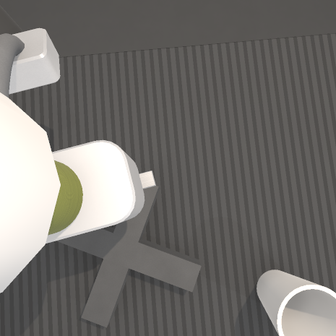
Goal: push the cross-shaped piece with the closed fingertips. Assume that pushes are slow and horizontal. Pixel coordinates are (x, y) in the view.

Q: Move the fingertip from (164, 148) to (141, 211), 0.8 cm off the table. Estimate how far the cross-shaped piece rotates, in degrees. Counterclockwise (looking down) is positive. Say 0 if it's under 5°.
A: 0
